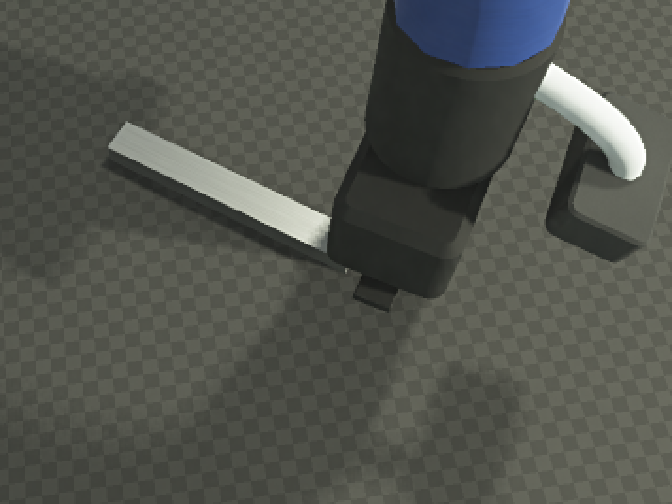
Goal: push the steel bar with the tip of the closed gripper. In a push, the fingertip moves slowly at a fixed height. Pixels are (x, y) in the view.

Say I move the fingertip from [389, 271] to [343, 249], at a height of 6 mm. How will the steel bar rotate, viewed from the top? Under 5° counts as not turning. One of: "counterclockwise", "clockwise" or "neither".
neither

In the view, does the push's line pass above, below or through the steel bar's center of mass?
Through it

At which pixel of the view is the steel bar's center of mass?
[232, 195]
